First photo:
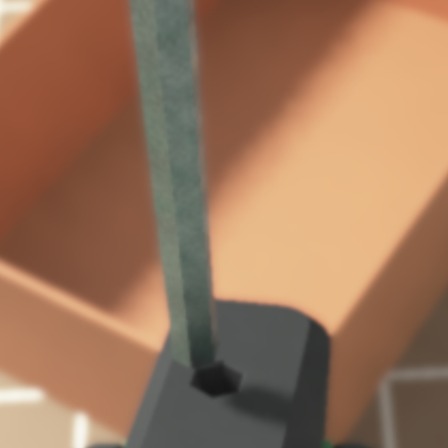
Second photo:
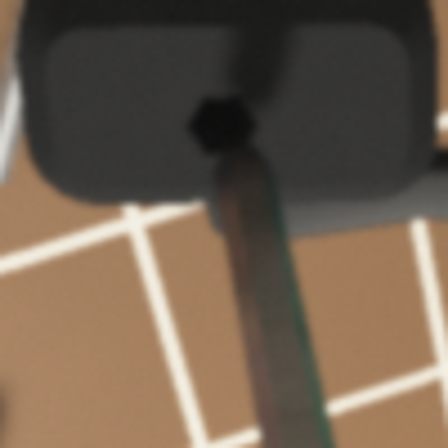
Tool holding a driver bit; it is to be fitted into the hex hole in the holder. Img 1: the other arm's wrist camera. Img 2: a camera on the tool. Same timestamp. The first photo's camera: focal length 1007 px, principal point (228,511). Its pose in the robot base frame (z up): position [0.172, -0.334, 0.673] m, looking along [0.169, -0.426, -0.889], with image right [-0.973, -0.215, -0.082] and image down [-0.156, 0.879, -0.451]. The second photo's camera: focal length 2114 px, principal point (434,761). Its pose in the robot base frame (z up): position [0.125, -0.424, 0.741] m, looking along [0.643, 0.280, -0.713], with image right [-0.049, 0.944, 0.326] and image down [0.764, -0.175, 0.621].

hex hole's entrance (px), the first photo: (218,378)
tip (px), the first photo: (195,354)
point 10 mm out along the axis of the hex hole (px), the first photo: (214,292)
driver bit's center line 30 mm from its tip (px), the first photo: (165,40)
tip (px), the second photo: (242,169)
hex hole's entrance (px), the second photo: (223,125)
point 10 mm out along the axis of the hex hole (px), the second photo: (221,183)
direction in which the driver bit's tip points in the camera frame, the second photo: [-0.16, -0.64, 0.75]
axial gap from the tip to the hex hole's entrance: 3.9 mm
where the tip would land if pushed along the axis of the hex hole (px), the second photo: (242,147)
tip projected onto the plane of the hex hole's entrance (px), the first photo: (197,386)
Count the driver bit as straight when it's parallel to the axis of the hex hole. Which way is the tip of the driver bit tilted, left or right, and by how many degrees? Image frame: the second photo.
Left, 5 degrees
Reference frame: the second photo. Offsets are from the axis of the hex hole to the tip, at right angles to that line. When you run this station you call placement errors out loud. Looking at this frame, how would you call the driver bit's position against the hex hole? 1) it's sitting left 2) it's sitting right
2
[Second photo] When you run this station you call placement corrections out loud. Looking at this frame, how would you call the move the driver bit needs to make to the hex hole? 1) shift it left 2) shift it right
1
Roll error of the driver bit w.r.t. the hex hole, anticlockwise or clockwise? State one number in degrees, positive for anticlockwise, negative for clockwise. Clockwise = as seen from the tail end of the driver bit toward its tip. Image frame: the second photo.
1
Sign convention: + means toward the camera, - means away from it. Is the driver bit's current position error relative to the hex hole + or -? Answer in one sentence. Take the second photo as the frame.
The error is -.
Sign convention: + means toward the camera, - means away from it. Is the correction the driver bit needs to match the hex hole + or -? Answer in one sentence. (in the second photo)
The correction is +.
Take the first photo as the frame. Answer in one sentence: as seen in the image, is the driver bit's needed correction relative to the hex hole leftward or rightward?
Its needed correction is rightward.
